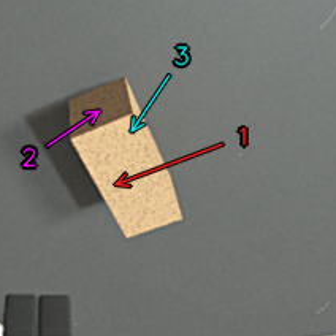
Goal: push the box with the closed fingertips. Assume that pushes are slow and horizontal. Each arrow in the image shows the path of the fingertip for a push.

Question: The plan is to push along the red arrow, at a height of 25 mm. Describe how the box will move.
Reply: It slides, and turns clockwise by about 45° (seen from above).
